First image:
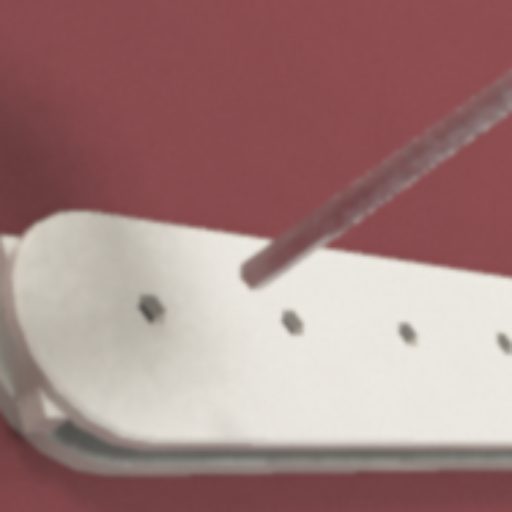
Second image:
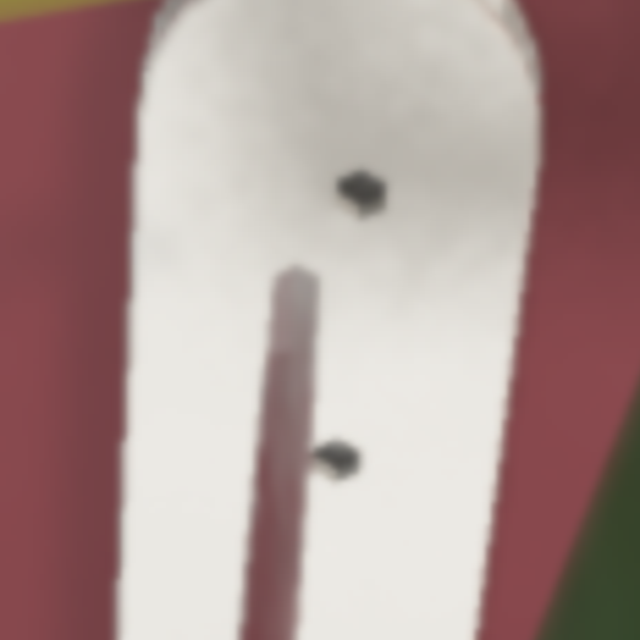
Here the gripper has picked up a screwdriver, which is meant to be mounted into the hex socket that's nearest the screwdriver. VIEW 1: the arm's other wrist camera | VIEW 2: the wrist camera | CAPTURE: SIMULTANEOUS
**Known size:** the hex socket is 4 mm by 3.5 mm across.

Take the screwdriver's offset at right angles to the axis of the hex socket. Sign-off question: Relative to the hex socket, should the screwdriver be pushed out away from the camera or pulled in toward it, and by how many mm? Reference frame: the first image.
Out away from the camera, 1.7 mm
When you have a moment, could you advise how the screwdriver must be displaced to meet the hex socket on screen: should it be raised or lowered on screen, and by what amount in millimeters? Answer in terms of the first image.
Raised, 3.4 mm
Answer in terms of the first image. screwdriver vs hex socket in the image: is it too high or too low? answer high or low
low
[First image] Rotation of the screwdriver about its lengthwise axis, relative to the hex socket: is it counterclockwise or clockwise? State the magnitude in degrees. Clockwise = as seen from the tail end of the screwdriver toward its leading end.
6° counterclockwise
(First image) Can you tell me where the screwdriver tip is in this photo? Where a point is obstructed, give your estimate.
(249,278)
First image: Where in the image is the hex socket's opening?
(152,309)
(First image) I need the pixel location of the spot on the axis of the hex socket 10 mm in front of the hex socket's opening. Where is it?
(228,254)
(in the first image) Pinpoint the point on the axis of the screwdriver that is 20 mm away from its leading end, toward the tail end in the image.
(403,167)
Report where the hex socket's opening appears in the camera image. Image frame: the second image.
(361,194)
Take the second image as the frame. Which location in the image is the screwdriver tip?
(297,286)
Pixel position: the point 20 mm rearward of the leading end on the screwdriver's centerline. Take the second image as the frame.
(281,469)
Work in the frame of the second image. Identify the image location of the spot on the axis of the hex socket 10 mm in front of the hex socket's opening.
(355,278)
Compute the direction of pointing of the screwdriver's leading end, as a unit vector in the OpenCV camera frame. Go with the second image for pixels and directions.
[0.01, -0.73, 0.68]
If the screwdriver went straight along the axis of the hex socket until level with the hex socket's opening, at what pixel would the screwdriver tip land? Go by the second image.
(305,190)
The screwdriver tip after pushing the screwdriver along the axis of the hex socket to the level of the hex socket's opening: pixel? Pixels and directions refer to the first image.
(162,340)
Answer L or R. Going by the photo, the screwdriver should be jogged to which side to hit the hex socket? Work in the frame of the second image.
R
